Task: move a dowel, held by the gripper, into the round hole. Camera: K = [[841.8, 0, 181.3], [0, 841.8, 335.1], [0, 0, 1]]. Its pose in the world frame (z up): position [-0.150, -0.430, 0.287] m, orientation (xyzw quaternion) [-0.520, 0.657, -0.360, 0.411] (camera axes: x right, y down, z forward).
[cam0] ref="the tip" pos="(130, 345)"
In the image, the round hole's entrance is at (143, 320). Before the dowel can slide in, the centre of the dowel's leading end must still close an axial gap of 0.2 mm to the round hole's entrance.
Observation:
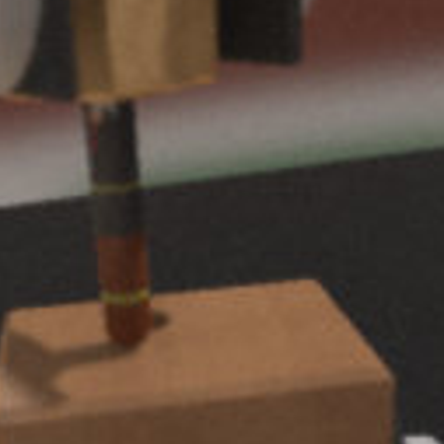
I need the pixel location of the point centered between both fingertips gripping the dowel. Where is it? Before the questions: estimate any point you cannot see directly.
(108, 73)
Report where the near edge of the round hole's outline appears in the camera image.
(144, 330)
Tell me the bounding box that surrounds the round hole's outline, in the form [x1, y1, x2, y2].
[116, 310, 169, 330]
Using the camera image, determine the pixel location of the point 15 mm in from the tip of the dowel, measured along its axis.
(115, 180)
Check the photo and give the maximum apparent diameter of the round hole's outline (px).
53
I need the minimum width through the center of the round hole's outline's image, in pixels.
20
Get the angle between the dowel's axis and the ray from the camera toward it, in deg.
63
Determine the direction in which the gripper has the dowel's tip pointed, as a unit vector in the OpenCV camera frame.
[0.05, 0.90, 0.44]
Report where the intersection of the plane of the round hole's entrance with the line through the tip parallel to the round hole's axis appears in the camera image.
(130, 346)
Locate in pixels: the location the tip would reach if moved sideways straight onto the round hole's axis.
(142, 318)
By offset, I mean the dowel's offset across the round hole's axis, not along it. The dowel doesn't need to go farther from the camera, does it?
Yes, it does.
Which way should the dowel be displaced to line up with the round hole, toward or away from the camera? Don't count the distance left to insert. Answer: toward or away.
away
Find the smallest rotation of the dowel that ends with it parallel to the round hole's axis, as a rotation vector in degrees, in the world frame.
[0, 3, 0]
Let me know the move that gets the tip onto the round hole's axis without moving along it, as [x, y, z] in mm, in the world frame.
[5.8, -1.6, -0.1]
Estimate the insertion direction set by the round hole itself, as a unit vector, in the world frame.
[0.00, 0.10, -0.99]
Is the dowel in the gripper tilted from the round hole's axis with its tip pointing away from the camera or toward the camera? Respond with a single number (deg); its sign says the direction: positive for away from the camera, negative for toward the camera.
3
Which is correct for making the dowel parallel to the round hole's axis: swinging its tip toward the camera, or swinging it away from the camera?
Toward
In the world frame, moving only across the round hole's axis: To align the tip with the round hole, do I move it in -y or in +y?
-y
